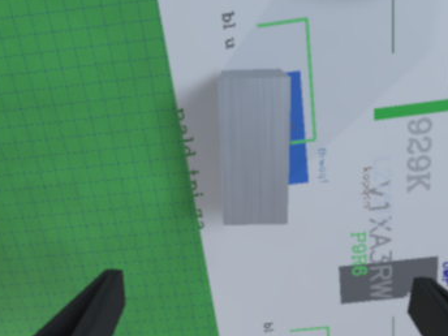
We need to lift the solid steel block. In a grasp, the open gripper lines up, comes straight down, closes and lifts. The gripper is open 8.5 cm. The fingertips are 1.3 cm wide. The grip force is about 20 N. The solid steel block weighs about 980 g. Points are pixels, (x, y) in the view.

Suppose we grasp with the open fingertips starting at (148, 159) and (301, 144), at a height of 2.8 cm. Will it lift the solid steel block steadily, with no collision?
Yes.
